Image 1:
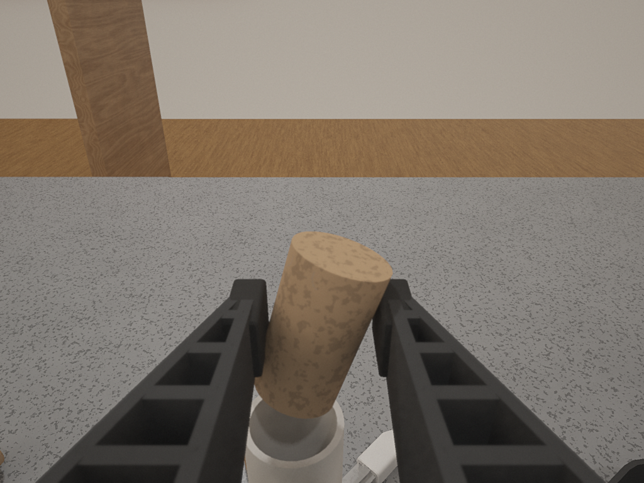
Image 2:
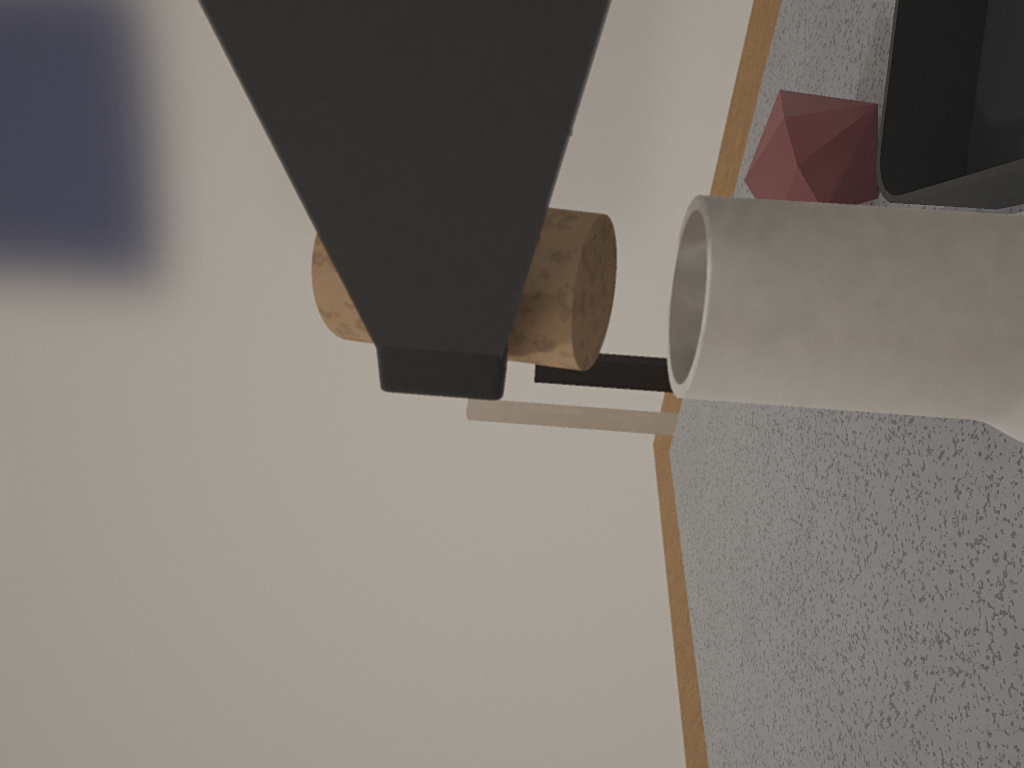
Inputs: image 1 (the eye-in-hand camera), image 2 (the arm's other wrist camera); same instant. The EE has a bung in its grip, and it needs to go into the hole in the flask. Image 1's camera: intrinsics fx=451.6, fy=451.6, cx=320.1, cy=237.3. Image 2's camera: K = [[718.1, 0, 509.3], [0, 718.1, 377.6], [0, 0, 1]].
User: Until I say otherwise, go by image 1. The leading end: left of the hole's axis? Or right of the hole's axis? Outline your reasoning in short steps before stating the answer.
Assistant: Leading end at [295, 386], hole at [293, 421]
Gap along the axis ≈ 11.7 mm
Pushed straight in, it lands at [296, 418]
Its miss has a component of 3.0 px right
Scale that way ≈ 3.86 px/mm
Offset = 3.0 / 3.86 = 0.8 mm
Answer: right
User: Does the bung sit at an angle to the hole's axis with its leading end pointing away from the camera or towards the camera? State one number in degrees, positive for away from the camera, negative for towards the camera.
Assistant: -7
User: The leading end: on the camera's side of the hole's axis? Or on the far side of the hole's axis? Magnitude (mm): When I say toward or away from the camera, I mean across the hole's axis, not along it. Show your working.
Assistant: Image 1: leading end at [295, 386], hole at [293, 421]
Image 2: leading end at [596, 293], hole at [686, 298]
Let g be the gap along the axis, d the offset away from image 1's camera, and s the offset to the right in image 1
s ≈ 0.8 mm
In image 1 it looks 7.9 mm out along the axis: 0.63 g + 0.77 d = 7.9
In image 2 it looks 11.7 mm out along the axis: 0.98 g + 0.09 d + 0.17 s = 11.7
Solving: g = 11.7 mm, d = 0.7 mm
Answer: far side, 0.7 mm
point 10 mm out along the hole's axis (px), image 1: [292, 393]
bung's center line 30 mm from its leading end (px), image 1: [332, 282]
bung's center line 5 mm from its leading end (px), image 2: [560, 289]
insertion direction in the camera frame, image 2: [1.00, 0.07, -0.04]
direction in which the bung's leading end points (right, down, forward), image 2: [0.92, 0.16, -0.35]
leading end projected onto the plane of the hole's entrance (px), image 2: [684, 299]
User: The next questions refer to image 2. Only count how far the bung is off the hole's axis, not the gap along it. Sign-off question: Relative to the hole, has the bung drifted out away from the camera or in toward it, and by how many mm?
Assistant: Out away from the camera, 1.0 mm
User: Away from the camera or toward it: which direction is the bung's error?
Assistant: Away from the camera.
